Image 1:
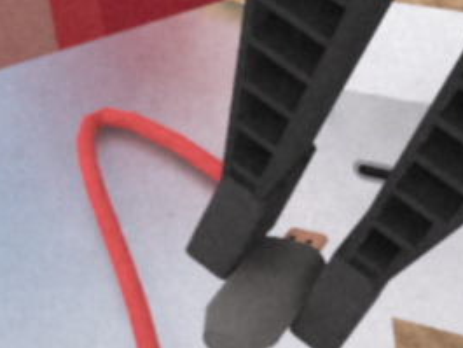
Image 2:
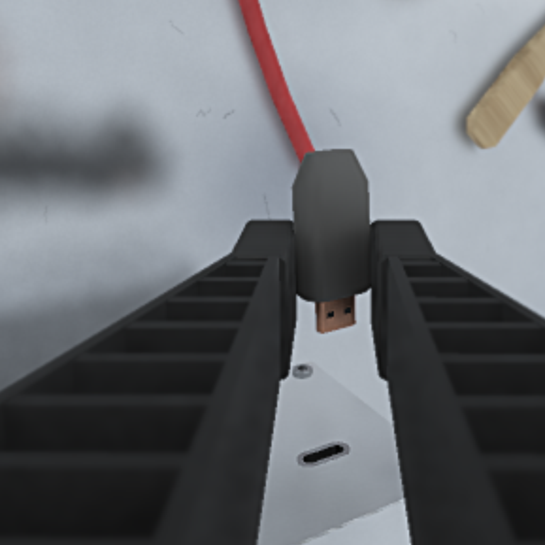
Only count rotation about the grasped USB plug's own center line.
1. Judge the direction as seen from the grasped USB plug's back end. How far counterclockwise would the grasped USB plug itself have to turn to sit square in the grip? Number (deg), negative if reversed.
-29.7

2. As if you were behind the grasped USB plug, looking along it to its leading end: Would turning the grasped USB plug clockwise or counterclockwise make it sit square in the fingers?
clockwise

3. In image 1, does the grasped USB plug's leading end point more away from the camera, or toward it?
away

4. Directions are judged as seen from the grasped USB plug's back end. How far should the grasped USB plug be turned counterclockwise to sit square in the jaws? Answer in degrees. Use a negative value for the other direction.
-29.7
